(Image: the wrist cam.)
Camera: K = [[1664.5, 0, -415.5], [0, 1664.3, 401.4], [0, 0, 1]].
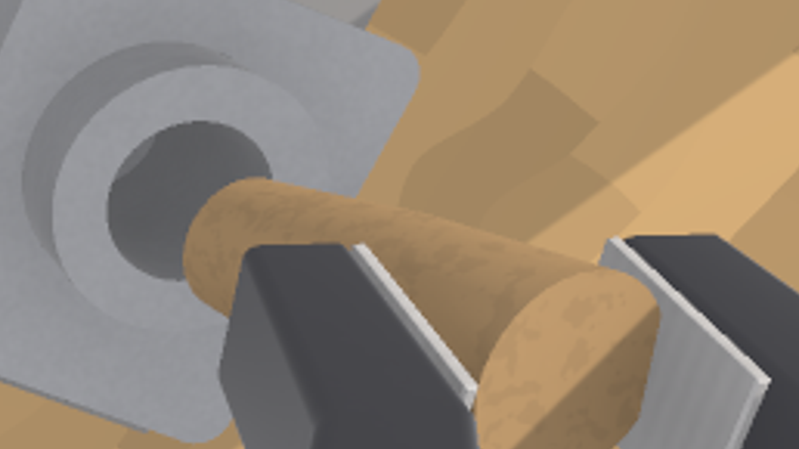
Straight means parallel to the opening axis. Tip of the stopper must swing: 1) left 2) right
2

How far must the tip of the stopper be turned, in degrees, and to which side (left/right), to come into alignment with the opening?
17 degrees, right
